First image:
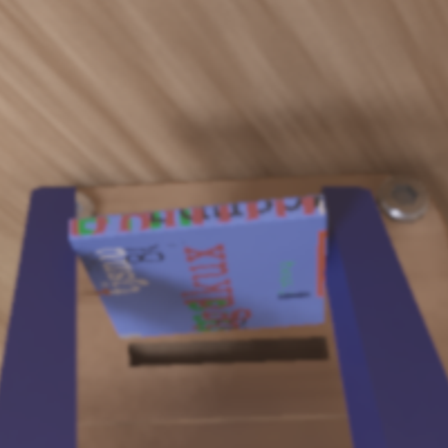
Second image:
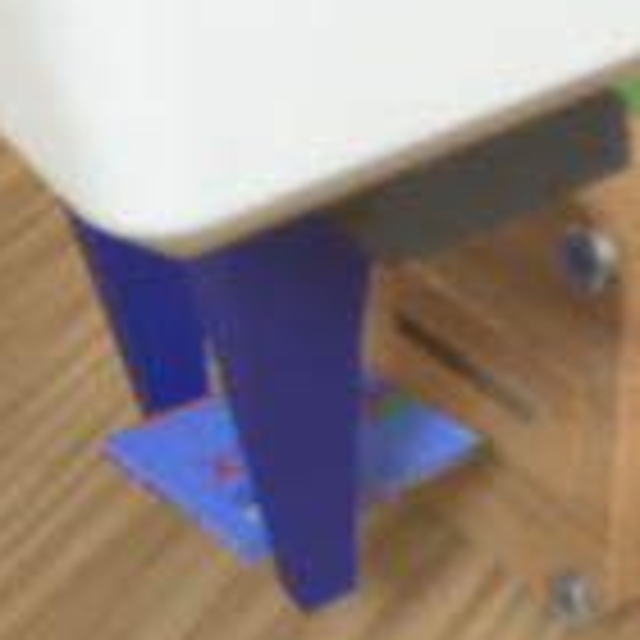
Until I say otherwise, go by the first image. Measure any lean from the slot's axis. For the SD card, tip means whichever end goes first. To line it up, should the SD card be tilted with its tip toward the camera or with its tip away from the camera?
Tilt it 7° with its tip toward the camera.
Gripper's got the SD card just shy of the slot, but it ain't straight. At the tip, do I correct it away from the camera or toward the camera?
Toward
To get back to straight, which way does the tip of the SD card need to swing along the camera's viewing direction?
Toward the camera
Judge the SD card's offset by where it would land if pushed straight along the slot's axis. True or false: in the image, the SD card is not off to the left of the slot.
False
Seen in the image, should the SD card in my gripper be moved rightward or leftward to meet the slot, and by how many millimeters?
Rightward, 1 mm
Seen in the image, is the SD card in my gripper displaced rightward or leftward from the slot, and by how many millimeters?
Leftward, 1 mm
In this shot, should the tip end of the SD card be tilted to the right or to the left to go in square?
It should be tilted to the left.
